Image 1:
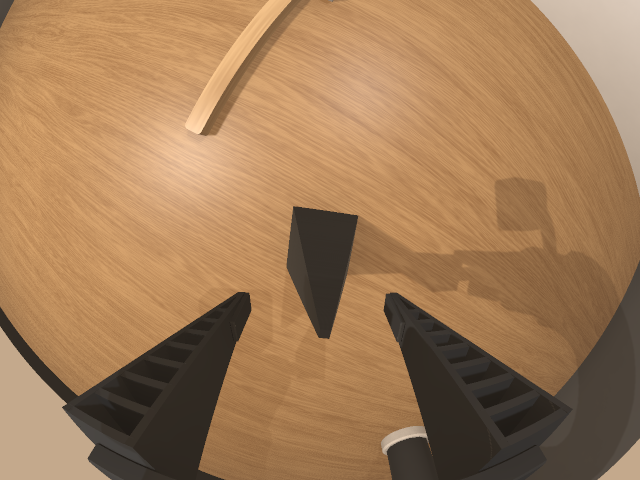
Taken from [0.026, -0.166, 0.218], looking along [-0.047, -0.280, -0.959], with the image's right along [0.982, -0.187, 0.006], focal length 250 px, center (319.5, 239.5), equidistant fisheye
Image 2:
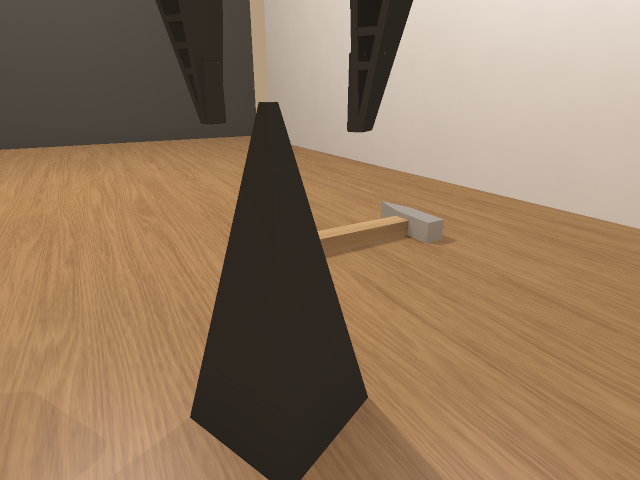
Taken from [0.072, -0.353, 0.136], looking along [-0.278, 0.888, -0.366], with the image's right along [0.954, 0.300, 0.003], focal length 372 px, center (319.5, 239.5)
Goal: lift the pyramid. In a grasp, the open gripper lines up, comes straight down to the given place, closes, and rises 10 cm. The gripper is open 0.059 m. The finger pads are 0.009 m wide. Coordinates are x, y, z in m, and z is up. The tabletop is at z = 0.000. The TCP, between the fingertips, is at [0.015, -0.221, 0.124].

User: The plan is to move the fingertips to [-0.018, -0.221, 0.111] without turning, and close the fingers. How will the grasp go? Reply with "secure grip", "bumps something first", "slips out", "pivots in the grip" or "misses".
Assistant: bumps something first

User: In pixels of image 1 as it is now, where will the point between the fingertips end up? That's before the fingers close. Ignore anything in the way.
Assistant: [253, 299]
